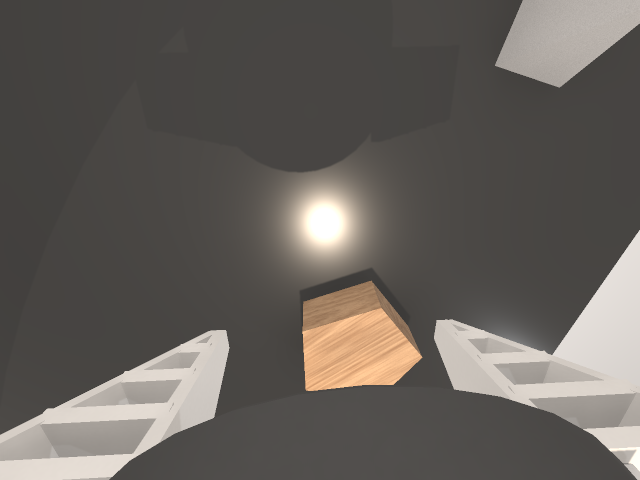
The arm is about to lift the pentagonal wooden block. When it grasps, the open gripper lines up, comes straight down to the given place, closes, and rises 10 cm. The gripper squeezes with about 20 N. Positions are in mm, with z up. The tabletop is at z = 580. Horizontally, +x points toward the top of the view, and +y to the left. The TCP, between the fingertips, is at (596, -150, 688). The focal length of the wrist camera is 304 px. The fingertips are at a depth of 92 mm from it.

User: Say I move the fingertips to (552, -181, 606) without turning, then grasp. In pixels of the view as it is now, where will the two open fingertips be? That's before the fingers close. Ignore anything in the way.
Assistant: (321, 301) and (424, 296)

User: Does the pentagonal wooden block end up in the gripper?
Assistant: No.

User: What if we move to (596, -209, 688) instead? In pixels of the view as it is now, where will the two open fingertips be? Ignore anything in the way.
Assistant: (421, 333) and (621, 324)

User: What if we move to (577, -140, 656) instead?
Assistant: (227, 324) and (376, 317)
